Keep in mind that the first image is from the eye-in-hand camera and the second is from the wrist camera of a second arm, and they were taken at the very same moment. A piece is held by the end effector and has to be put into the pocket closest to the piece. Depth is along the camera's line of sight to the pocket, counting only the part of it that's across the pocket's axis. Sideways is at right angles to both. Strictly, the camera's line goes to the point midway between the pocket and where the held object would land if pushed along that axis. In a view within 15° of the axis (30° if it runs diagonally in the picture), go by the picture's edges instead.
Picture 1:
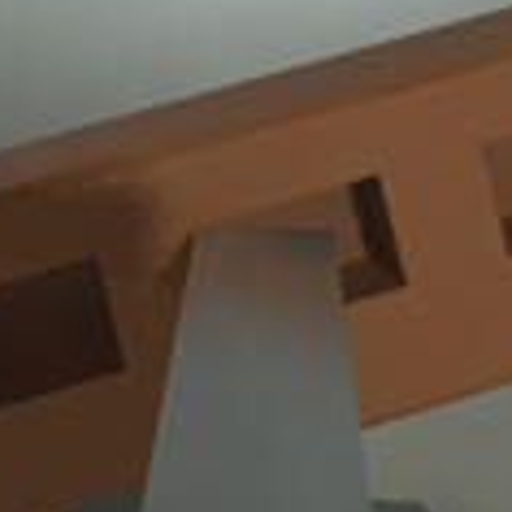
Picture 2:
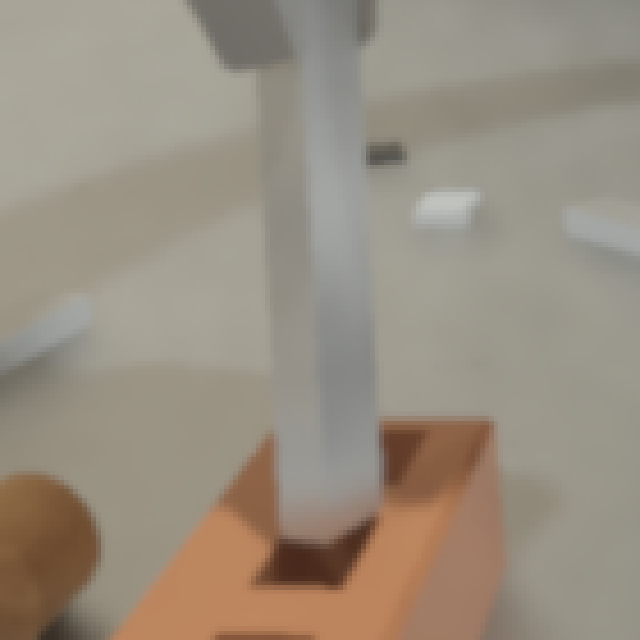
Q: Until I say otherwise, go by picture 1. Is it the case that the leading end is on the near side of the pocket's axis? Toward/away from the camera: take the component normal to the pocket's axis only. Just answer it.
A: yes

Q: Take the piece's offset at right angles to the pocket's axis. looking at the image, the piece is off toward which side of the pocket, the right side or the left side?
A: the left side

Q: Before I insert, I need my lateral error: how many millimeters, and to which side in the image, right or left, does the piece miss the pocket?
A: 4.6 mm, left

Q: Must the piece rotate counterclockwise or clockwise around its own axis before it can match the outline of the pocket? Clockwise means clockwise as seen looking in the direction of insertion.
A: counterclockwise

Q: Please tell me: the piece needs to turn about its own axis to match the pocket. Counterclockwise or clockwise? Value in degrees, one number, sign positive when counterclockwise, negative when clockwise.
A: +16

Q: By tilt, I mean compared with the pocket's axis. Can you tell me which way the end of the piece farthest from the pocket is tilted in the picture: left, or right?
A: Left

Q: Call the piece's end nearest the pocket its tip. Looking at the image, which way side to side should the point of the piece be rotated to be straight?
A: Left
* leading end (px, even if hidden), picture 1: [264, 260]
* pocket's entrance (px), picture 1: [305, 256]
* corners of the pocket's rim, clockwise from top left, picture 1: [201, 225], [378, 173], [407, 286], [231, 339]
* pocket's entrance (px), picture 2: [316, 552]
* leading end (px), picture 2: [333, 527]
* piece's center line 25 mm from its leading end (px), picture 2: [324, 359]
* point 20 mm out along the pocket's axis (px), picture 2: [304, 420]
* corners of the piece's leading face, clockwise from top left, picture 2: [287, 540], [340, 508], [377, 513], [326, 546]
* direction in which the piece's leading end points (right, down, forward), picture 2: [0.05, 1.00, 0.04]
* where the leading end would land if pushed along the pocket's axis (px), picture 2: [334, 537]
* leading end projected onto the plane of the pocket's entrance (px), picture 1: [263, 257]

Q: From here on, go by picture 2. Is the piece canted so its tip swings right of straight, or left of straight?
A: Left
